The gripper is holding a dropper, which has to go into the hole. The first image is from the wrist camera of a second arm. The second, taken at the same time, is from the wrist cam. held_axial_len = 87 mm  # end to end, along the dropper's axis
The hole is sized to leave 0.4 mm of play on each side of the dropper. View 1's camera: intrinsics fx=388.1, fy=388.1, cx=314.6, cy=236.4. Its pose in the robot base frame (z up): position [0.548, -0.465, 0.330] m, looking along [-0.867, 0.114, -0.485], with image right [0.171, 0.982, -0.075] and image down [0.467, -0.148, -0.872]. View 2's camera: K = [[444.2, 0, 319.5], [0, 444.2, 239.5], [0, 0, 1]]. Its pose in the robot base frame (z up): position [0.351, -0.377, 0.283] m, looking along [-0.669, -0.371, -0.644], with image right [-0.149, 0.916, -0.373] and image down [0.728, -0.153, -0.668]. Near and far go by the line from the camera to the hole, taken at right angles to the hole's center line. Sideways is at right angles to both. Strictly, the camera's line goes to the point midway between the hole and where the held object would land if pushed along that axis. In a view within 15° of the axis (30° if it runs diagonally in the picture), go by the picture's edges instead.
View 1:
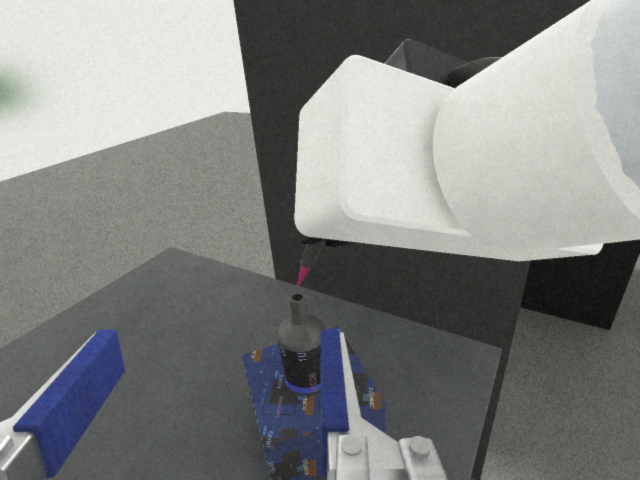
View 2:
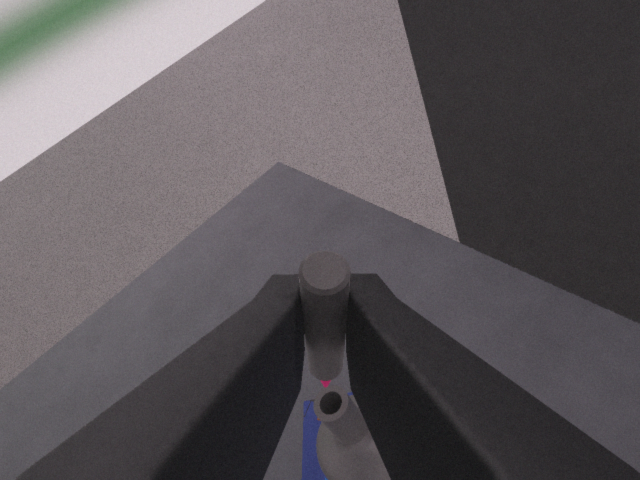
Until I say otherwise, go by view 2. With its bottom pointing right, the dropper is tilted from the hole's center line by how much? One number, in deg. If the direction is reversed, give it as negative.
-10

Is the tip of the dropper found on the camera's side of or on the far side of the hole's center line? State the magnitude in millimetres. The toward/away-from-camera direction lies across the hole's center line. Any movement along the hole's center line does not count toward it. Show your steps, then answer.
View 2: bottom at x=325, y=385, hole at x=330, y=402
View 1: bottom at x=297, y=285, hole at x=297, y=297
Let g be the gap along the axis, d the offset away from view 2's camera, and s the offset to the right in view 2
s ≈ 2.8 mm
In view 2 it looks 6.1 mm out along the axis: 0.54 g + 0.84 d - 0.01 s = 6.1
In view 1 it looks 9.8 mm out along the axis: 0.79 g + 0.41 d + 0.45 s = 9.8
Solving: g = 10.5 mm, d = 0.5 mm
So: Far side, 0.5 mm

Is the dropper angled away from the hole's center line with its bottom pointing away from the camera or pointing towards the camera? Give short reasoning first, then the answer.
Bottom at x=325, y=385
50 mm back along its center line: x=325, y=334
If it were straight, that would be at x=267, y=312
The difference has a component of 43.8 px towards the camera
At about 2.42 px/mm, that's 43.8 / 2.42 = 18.1 mm
Its top leans asin(18.1 / 50) = 21° that way, so its bottom points away from the camera
So: Away
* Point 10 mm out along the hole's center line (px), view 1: x=296, y=287
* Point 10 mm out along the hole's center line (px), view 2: x=321, y=391
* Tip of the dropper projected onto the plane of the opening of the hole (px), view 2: x=335, y=397
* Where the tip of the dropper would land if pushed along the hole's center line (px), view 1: x=299, y=295

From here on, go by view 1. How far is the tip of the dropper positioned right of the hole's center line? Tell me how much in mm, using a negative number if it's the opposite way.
1.4

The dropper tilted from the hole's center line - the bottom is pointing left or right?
Left

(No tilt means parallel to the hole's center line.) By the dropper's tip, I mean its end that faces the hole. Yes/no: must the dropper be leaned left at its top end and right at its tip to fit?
yes

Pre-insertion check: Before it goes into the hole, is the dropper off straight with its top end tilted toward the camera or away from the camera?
Its top end is tilted 7° toward the camera.
